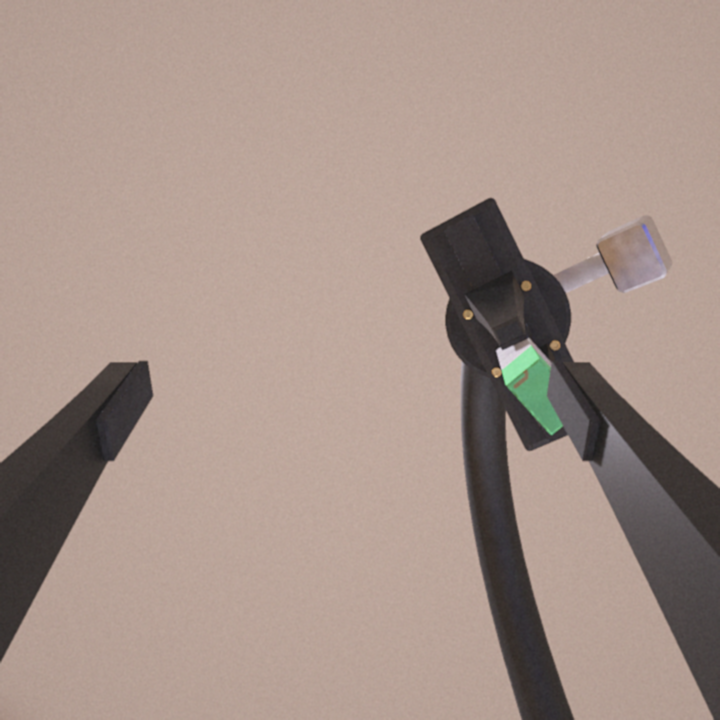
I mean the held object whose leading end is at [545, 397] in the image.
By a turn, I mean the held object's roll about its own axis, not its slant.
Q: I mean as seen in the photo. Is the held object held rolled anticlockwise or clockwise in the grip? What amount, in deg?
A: 15.3° anticlockwise
